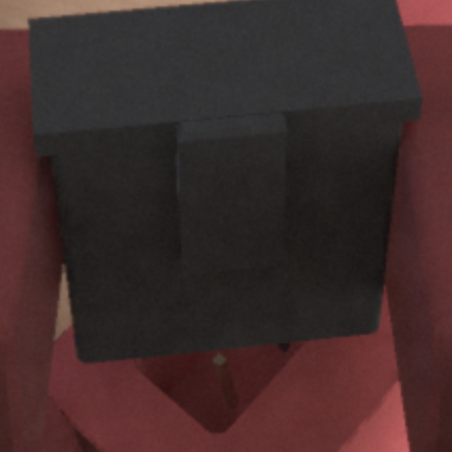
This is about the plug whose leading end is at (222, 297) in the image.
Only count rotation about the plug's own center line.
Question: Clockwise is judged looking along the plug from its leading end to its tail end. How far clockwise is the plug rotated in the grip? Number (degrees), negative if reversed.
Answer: +6.2

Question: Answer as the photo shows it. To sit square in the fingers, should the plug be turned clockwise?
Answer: Yes
